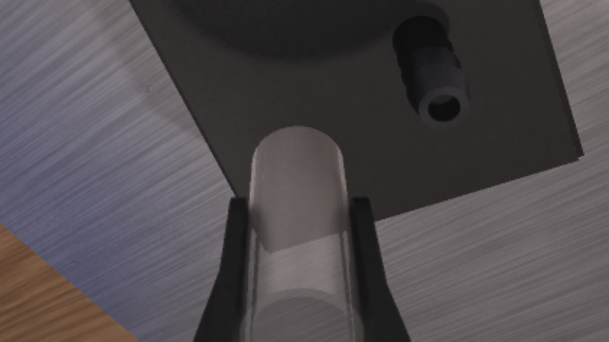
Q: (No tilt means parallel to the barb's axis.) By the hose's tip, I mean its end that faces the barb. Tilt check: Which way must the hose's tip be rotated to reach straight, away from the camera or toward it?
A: The tip must be rotated 2° toward the camera.
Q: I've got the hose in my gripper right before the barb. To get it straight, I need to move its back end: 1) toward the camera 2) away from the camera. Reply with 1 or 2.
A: 2
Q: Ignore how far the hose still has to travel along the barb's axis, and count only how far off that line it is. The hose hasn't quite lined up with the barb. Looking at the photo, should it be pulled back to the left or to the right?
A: It should be pulled back to the right.
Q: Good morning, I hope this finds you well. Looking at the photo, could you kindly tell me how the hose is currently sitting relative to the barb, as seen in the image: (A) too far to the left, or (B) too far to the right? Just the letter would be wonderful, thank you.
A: A
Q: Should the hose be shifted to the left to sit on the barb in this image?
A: No
